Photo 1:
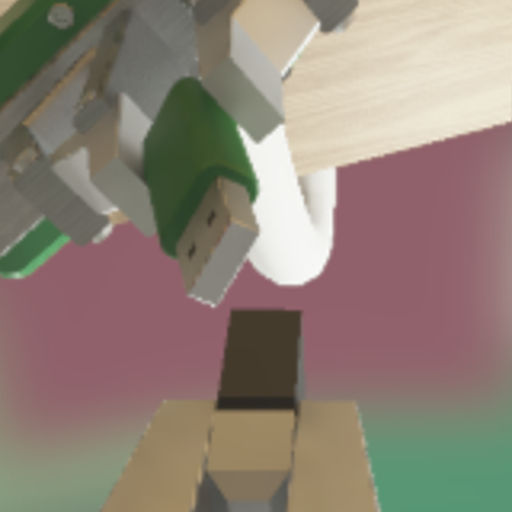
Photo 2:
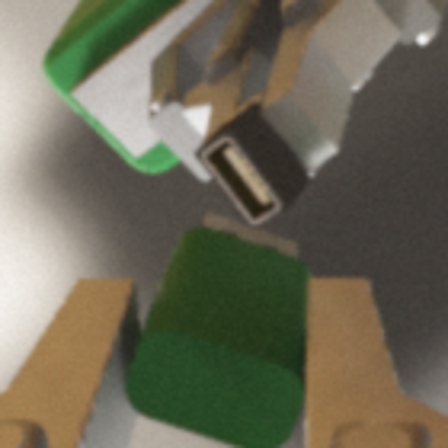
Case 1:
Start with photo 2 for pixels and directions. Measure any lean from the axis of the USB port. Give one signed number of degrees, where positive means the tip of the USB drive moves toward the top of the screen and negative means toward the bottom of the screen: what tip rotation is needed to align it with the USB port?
6

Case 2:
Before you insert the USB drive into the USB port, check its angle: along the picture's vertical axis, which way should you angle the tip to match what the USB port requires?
Up

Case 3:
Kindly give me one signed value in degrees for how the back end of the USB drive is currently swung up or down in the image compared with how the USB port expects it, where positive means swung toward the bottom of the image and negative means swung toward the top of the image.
-6°

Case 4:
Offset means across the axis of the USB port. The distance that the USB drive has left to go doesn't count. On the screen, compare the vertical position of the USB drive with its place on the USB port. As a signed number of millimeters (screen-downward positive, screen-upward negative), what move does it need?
+1.6 mm

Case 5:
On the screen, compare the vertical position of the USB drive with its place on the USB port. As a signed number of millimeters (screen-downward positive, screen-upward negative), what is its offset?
-1.6 mm

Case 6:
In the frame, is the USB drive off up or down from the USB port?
up

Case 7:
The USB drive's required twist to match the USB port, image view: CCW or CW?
CW

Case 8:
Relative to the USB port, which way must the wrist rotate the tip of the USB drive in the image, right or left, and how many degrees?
Right, 13 degrees

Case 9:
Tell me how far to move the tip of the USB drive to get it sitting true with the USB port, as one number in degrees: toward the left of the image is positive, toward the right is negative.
-13°

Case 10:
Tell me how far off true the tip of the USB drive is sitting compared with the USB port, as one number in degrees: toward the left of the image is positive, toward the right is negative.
13°

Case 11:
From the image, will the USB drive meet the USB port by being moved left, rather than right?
Yes

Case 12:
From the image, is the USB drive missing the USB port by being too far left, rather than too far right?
No

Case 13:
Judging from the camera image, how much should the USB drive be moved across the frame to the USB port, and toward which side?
8.2 mm toward the left

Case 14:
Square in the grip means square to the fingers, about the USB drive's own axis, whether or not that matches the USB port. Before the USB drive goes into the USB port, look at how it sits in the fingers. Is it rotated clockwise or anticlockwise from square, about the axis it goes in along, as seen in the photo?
It's rotated clockwise from square.

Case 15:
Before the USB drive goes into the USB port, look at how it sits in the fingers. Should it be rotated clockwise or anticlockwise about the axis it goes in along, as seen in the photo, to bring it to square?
It should be rotated anticlockwise.

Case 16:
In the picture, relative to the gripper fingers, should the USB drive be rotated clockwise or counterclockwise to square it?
It should be rotated counterclockwise.
